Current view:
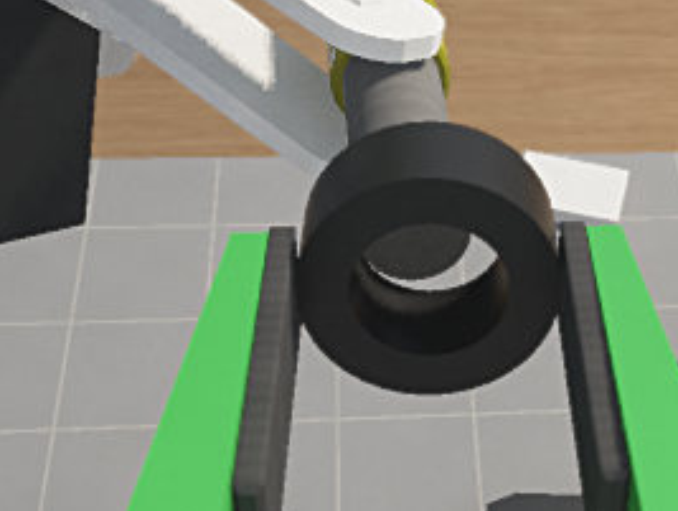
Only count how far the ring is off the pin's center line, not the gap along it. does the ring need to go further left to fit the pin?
yes
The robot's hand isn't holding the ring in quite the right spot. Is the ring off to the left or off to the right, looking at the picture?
It's off to the right.
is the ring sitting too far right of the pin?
yes
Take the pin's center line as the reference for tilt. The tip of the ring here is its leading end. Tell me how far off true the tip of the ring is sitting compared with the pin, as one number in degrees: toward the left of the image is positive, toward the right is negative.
-6°
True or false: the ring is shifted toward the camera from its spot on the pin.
True
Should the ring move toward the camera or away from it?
away
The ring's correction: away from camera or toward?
Away from the camera.
